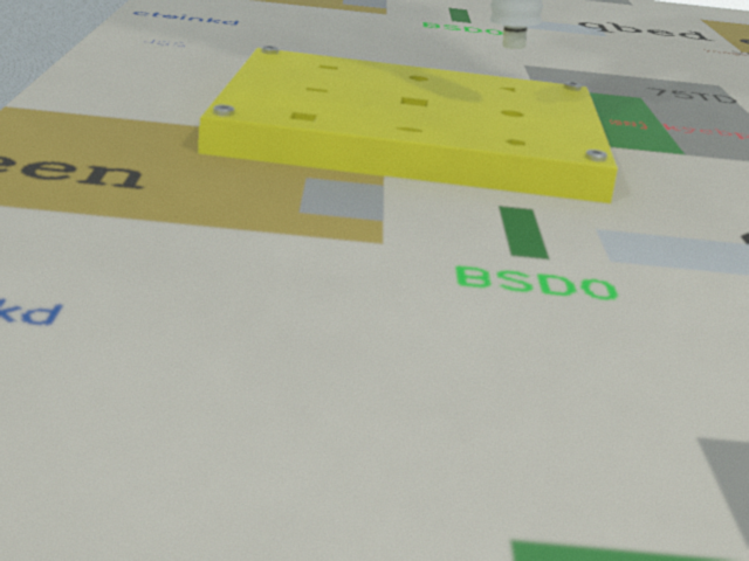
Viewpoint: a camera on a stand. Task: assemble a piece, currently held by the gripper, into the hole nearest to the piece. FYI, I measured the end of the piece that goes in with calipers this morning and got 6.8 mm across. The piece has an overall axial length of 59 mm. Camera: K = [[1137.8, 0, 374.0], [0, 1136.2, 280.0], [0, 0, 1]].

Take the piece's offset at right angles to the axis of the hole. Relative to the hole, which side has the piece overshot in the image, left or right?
Left
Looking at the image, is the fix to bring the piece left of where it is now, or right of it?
The fix is to bring it right.
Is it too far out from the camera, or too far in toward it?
Too far in toward the camera, 3 mm.
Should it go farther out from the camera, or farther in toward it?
Farther out from the camera, 3 mm.
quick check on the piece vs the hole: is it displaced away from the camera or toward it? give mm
toward the camera, 3 mm
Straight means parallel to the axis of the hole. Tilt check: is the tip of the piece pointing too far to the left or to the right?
right
